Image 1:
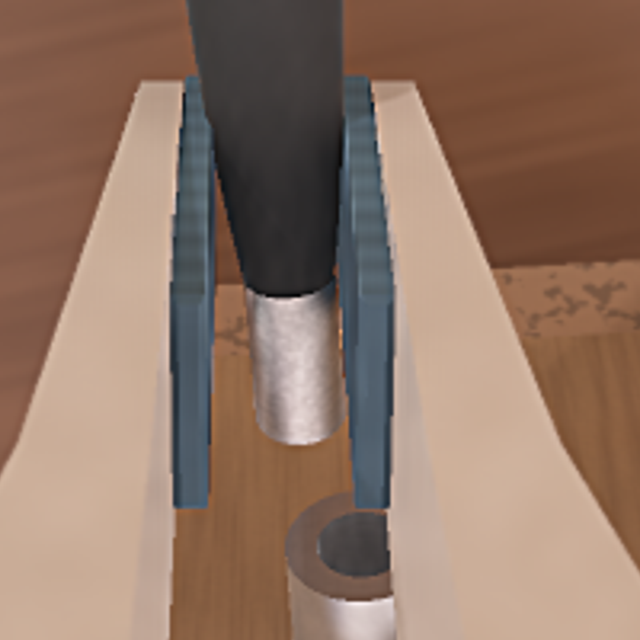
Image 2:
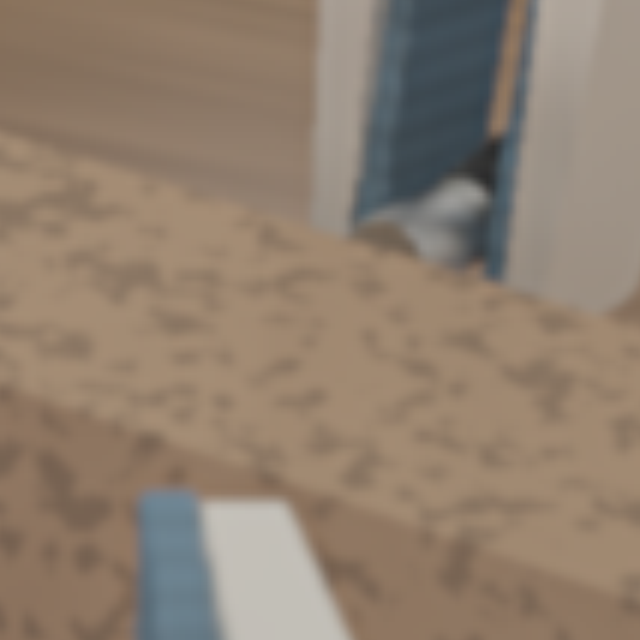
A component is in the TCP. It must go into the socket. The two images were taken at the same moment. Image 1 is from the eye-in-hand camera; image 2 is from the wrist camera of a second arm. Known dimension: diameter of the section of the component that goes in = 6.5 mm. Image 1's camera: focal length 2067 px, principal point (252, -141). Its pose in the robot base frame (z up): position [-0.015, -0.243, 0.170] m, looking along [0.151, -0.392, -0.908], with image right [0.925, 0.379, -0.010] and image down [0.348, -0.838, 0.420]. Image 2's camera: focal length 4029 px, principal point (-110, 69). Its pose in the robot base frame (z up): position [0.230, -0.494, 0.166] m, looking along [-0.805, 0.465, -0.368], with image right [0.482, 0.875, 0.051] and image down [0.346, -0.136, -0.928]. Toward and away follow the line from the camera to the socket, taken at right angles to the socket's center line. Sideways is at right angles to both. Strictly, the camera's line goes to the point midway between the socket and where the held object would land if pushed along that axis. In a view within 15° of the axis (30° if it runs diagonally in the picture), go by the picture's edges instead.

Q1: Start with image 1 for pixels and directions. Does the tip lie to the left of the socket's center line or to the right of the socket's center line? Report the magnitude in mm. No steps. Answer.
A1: 3.7 mm left

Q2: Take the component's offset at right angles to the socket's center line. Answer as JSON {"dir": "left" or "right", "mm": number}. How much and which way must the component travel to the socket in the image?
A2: {"dir": "right", "mm": 3.7}

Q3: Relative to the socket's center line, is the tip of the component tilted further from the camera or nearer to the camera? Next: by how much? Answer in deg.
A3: 5 degrees nearer

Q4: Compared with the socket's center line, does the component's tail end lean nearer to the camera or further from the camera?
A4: further
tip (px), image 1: (301, 418)
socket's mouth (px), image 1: (361, 544)
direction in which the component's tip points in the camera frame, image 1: [0.08, 0.94, 0.33]
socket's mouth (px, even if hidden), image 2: (351, 326)
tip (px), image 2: (383, 262)
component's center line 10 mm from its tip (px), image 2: (446, 230)
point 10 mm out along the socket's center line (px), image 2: (419, 278)
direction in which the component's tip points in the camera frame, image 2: [-0.55, 0.19, -0.81]
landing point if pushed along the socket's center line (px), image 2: (302, 316)
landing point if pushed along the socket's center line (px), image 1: (312, 542)

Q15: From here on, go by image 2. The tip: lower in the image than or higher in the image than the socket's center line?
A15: higher

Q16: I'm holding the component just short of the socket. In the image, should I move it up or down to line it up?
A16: down
